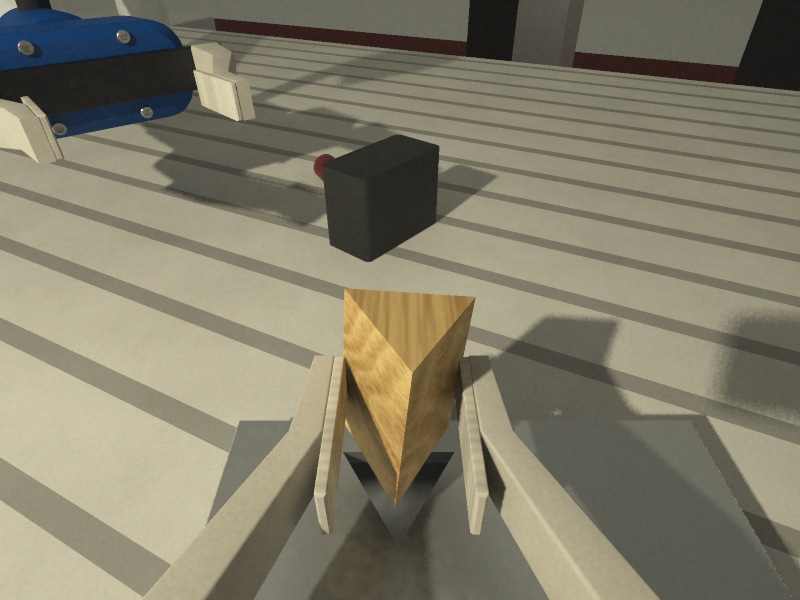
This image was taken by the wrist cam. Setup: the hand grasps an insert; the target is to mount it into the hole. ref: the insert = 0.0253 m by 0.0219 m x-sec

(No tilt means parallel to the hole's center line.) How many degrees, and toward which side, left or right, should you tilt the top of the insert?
5 degrees, left

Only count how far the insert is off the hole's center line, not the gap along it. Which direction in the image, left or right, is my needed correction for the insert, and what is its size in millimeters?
Right, 0.6 mm

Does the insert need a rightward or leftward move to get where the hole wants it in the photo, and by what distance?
Rightward, 0.6 mm

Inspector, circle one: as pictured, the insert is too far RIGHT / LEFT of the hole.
Left
